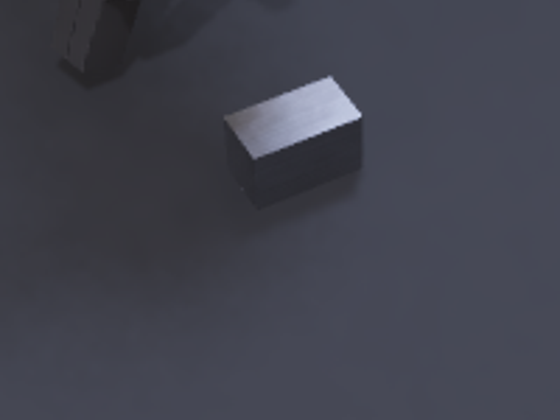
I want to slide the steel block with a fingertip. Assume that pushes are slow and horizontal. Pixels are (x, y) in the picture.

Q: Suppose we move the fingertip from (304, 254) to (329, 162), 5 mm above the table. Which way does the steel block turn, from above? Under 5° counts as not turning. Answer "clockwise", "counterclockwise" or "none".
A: counterclockwise
